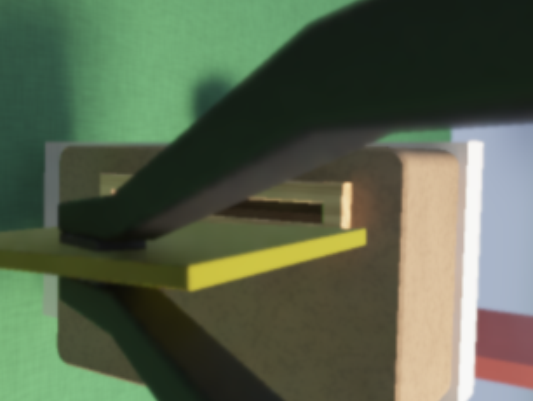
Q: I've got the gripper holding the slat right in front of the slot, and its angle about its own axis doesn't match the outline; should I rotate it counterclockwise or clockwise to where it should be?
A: Rotate it 3° clockwise.
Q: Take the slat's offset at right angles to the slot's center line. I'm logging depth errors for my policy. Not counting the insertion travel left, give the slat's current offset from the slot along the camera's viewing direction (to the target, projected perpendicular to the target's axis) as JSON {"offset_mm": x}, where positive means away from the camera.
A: {"offset_mm": -16.1}
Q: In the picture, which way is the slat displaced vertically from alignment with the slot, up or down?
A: Down
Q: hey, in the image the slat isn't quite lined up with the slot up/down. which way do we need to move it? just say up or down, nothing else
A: up
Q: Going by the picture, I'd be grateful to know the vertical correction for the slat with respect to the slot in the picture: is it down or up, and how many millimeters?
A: Up, 7.6 mm
